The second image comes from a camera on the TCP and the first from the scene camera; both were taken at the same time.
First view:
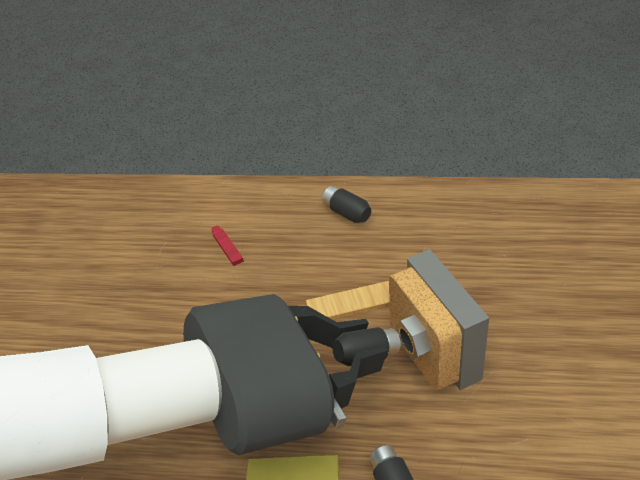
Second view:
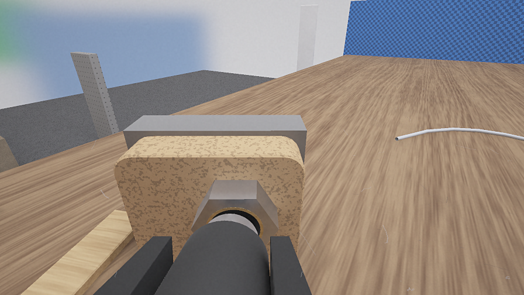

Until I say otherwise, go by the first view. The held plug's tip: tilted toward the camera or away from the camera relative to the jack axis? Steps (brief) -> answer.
If it were straight, the held plug would be seen about 73° from end-on
It's seen about 56° from end-on
Its rear end leans 73 - 56 = 17° toward the camera, so its tip points away from the camera
So: Away
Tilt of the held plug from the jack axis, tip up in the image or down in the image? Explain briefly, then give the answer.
Tip at (396, 340)
30 mm back along its center line: (360, 347)
If it were straight, that would be at (358, 357)
The difference has a component of 8.6 px up in the image
At about 1.47 px/mm, that's 8.6 / 1.47 = 5.9 mm
Its rear end leans asin(5.9 / 30) = 11° that way, so its tip points down in the image
So: Down
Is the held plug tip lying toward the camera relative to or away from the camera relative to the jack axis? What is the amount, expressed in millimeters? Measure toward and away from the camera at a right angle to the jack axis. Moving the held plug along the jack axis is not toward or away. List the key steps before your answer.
The first view: tip at (396, 340), jack at (406, 340)
The second view: tip at (231, 237), jack at (234, 229)
Let g be the gap along the axis, d the offset away from the first view's camera, and s the offset downward in the first view
s ≈ -3.0 mm
In the first view it looks 6.6 mm out along the axis: 0.95 g + 0.31 d = 6.6
In the second view it looks -0.8 mm across the axis (right is positive): -0.44 d + 0.9 s = -0.8
Solving: g = 8.4 mm, d = -4.3 mm
So: 4.3 mm toward
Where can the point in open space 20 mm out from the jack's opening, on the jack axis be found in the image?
(381, 351)
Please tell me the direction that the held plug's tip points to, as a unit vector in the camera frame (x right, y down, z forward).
[0.86, -0.08, 0.50]
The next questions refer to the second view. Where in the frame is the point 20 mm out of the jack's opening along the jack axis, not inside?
(227, 282)
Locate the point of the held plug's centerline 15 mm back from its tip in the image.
(224, 265)
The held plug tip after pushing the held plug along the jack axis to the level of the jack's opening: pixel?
(233, 218)
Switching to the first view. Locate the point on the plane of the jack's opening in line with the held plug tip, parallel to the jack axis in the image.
(406, 336)
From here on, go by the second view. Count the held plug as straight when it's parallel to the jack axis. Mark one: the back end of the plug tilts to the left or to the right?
left
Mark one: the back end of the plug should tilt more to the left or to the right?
right
